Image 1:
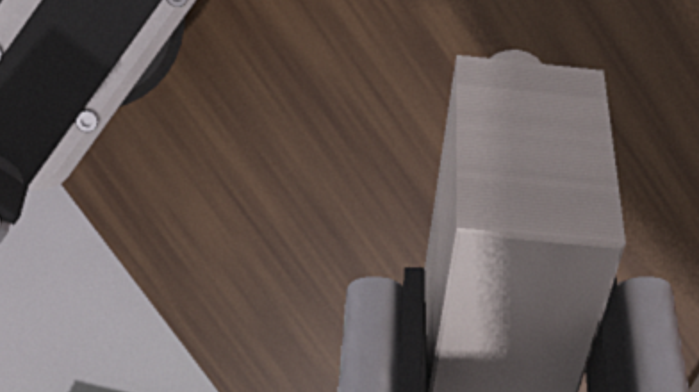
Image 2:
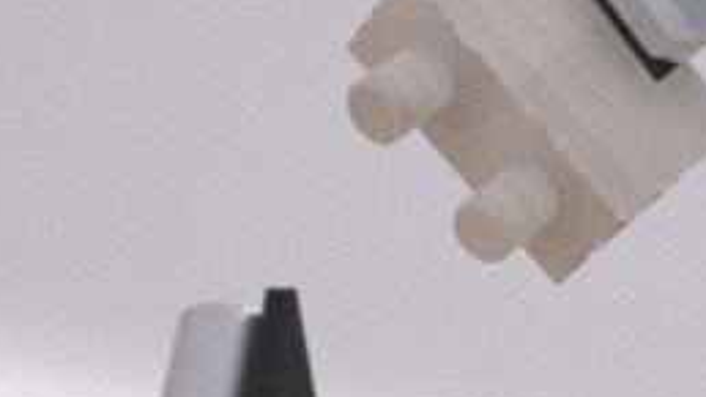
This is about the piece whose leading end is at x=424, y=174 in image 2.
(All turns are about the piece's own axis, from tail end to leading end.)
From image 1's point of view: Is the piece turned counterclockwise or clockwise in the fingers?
clockwise

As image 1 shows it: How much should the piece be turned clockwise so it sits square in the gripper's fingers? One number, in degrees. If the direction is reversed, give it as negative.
-7

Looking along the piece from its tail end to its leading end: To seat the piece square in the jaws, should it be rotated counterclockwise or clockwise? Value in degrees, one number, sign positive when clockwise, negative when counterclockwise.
-7
